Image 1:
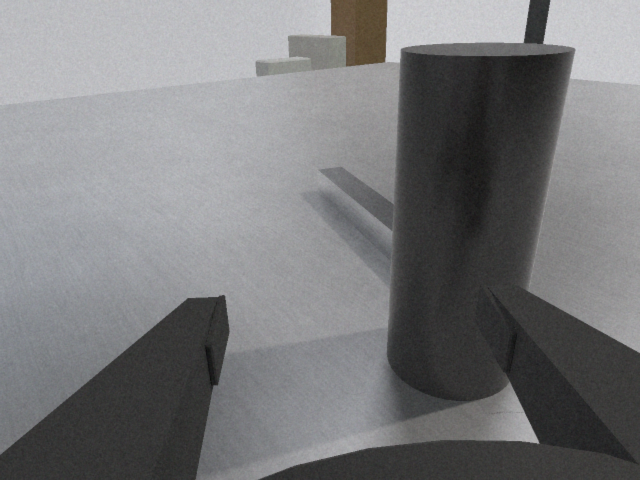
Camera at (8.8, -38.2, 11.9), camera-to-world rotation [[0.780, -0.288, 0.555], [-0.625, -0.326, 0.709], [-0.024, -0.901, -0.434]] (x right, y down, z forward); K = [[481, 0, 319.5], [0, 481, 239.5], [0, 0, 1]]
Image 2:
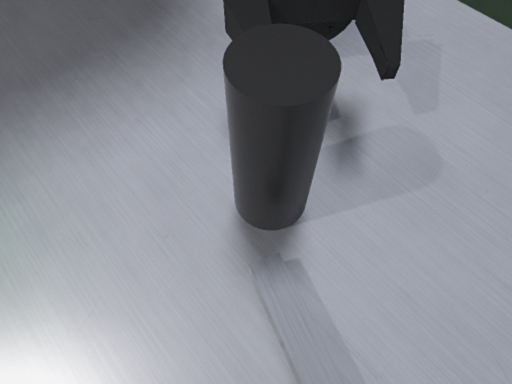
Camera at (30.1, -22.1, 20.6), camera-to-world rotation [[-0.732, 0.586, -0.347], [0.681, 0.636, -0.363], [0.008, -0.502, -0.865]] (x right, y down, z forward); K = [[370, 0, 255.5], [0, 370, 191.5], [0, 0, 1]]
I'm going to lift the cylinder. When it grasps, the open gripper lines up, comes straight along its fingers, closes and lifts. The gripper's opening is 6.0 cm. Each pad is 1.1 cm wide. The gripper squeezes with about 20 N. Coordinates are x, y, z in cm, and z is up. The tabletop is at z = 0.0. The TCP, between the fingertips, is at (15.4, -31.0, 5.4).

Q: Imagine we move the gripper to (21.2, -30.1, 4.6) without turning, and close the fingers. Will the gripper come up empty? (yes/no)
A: no

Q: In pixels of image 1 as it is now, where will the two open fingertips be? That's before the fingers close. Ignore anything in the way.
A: (374, 254) and (556, 247)

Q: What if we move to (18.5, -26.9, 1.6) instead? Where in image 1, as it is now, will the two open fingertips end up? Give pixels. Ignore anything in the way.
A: (259, 318) and (421, 312)

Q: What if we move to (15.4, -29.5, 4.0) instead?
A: (206, 332) and (425, 323)

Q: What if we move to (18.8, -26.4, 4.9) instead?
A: (250, 231) and (420, 225)
